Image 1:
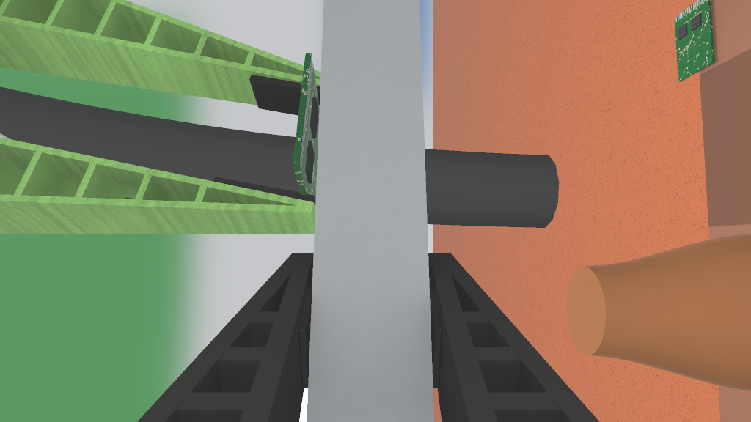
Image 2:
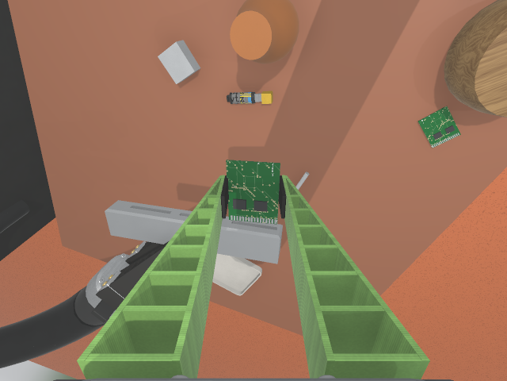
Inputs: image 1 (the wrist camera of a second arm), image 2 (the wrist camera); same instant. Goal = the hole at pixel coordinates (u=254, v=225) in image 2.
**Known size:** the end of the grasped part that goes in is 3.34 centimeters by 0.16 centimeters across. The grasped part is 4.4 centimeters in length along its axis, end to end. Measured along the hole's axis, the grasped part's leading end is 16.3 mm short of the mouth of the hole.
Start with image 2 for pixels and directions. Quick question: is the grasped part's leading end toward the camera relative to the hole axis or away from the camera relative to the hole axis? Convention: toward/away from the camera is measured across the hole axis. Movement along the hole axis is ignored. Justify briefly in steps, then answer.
Image 2: leading end at (253, 221), hole at (254, 225)
Image 1: leading end at (302, 105), hole at (375, 75)
Let g be the gap along the axis, d the offset away from image 2's camera, and s the offset to the right in image 2
s ≈ -1.1 mm
In image 2 it looks 2.4 mm out along the axis: 0.81 g + 0.58 d = 2.4
In image 1 it looks -18.4 mm across the axis (right is positive): 0.99 d + 0.17 s = -18.4
Solving: g = 16.1 mm, d = -18.4 mm
=> Toward

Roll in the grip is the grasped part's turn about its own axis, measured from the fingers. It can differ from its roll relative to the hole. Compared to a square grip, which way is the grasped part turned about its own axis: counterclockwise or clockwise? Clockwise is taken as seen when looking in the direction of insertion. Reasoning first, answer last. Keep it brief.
Across its leading end, its midline runs from (229, 219) to (277, 223)
Square in the fingers, that would run from (228, 221) to (277, 221)
So it's rolled about 9° clockwise
=> Clockwise

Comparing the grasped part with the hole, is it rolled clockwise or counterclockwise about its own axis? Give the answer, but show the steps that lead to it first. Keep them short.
Across its leading end, its midline runs from (229, 219) to (277, 223)
Matched to the hole, that would run from (229, 218) to (277, 224)
So it's rolled about 2° counterclockwise
=> Counterclockwise
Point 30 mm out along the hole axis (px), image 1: (375, 139)
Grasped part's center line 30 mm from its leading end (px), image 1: (313, 163)
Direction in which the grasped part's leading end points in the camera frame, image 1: [0.00, -0.41, -0.91]
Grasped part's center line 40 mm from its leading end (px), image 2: (252, 167)
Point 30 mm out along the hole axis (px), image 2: (255, 191)
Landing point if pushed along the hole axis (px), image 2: (252, 240)
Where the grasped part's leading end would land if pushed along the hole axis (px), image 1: (294, 67)

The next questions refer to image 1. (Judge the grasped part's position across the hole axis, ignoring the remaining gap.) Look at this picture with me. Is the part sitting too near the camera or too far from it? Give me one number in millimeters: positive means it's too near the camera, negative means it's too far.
-4.2 mm

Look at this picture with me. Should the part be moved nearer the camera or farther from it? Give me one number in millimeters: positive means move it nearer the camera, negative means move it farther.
+4.2 mm

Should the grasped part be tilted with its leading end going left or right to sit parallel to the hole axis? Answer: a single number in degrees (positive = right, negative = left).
0
